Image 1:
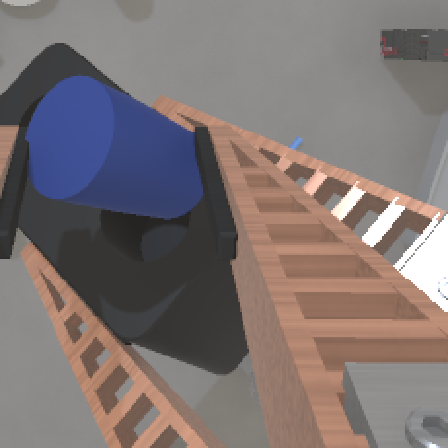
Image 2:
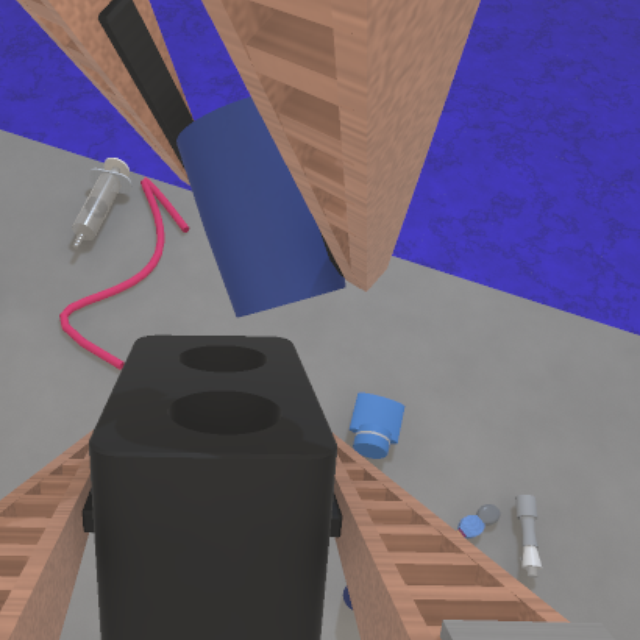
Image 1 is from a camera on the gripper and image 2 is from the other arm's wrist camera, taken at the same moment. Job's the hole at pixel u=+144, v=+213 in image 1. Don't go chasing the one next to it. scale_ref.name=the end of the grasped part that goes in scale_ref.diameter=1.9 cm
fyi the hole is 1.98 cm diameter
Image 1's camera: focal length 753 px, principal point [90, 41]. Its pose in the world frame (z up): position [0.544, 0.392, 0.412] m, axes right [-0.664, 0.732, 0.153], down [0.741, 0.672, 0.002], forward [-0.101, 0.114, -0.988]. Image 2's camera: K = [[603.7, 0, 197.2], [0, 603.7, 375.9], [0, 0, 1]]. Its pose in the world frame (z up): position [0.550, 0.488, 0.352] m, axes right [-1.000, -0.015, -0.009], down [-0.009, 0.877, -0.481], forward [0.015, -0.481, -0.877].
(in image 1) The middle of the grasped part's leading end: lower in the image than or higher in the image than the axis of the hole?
Higher
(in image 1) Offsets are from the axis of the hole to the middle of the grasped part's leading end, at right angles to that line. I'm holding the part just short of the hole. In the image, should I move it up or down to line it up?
down
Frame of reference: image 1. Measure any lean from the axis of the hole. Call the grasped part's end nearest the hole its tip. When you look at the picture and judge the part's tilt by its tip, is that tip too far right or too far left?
The tip is too far right.
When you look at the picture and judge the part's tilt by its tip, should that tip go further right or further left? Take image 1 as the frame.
The tip should go further left.
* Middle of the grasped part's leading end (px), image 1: [171, 172]
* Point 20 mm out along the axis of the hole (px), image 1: [110, 185]
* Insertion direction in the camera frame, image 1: [0.38, 0.45, 0.81]
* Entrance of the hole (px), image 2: [224, 410]
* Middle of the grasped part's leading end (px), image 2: [290, 302]
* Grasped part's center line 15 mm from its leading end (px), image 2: [264, 204]
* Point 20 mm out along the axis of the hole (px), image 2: [226, 297]
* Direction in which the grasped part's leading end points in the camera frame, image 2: [0.27, 0.96, 0.08]
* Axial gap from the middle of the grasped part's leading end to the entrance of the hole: 20.9 mm
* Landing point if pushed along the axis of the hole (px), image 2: [283, 430]
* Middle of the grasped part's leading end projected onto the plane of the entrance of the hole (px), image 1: [201, 203]
